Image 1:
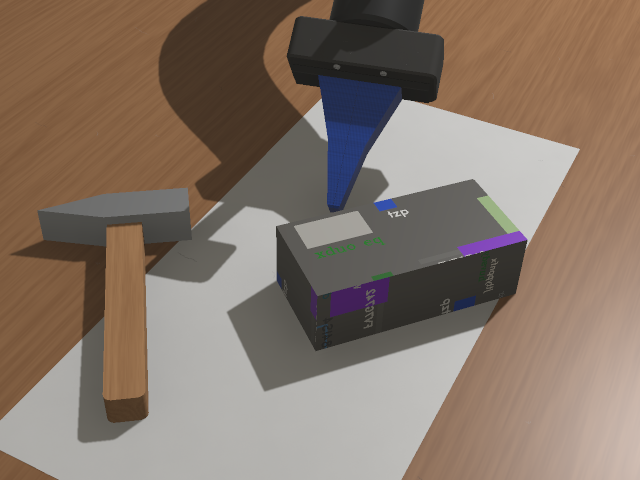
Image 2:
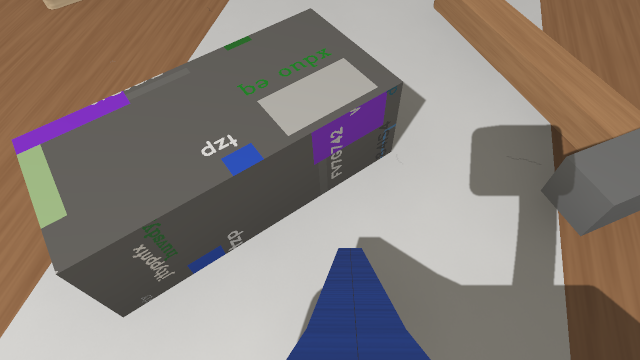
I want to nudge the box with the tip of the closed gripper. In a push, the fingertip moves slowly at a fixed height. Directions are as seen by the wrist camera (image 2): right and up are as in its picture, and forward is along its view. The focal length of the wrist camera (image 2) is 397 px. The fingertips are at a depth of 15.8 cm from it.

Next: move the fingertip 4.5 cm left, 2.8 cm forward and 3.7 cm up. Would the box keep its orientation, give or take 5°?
Yes.

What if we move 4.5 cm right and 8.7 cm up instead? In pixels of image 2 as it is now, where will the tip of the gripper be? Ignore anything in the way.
(464, 44)

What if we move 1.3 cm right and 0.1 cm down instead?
(382, 268)

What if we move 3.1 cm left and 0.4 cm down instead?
(270, 274)
